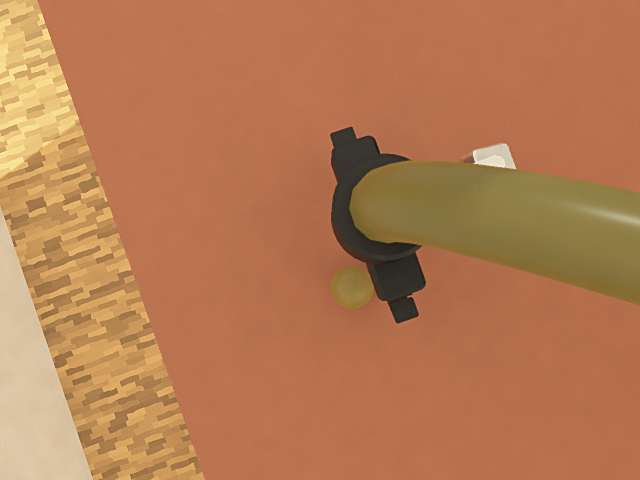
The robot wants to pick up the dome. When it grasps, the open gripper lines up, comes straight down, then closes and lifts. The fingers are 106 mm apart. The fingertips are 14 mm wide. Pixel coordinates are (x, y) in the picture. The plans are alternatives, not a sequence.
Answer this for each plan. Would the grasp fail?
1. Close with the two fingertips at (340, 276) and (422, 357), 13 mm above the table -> Yes.
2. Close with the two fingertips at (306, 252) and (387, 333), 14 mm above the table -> Yes.
